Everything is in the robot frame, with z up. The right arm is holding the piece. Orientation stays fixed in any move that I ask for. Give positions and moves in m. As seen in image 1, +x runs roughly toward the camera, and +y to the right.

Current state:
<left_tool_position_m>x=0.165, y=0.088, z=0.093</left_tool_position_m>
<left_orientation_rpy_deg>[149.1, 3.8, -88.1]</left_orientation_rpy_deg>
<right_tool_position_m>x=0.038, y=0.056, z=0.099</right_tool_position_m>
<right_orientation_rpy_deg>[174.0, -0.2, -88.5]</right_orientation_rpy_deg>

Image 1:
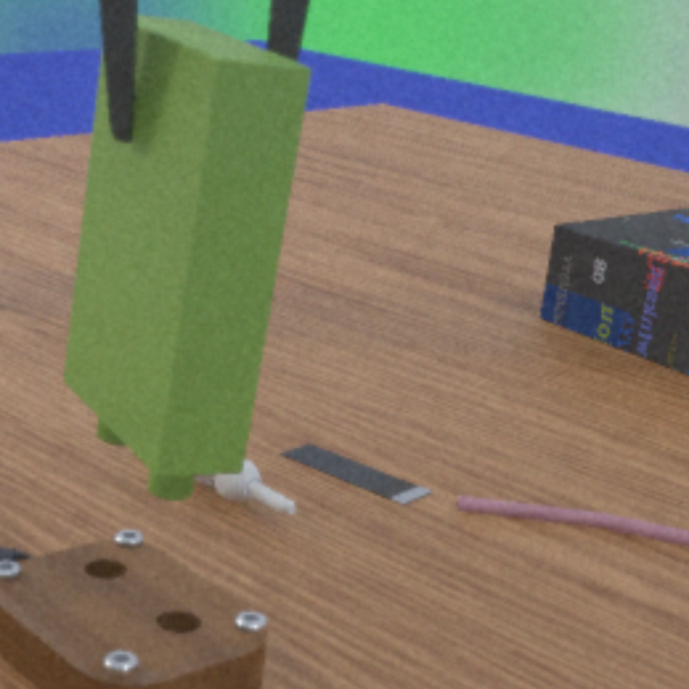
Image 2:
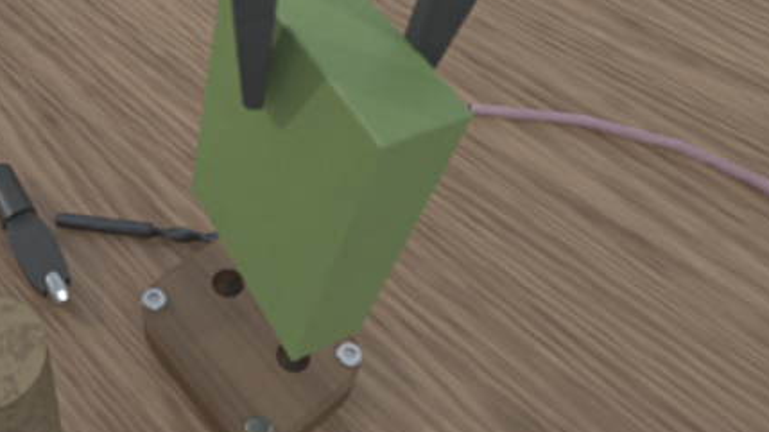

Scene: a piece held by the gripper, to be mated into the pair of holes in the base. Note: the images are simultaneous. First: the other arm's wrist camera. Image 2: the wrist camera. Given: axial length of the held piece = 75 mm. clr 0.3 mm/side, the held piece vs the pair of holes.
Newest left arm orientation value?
[149.1, 3.8, -88.1]

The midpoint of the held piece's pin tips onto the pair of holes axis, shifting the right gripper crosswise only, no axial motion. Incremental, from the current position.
x=-0.003, y=0.001, z=0.000
